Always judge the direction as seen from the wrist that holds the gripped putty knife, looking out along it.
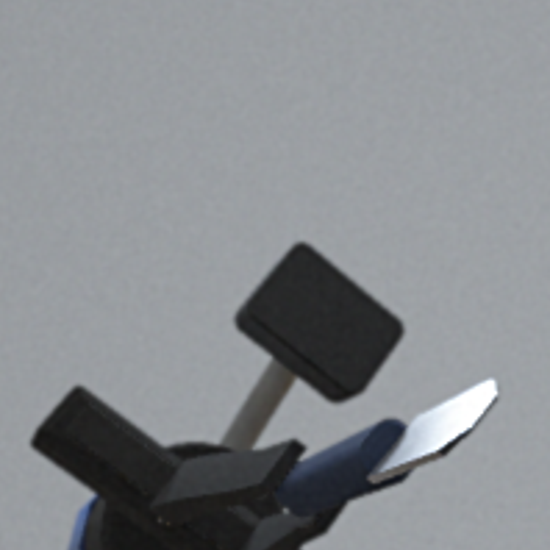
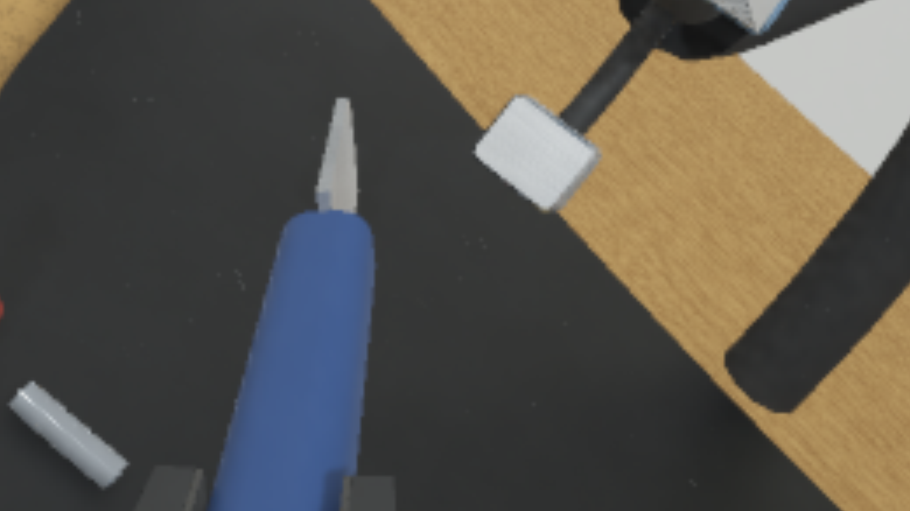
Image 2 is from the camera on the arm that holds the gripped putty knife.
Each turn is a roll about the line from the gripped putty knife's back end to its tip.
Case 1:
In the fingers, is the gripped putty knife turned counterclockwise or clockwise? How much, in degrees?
4 deg counterclockwise
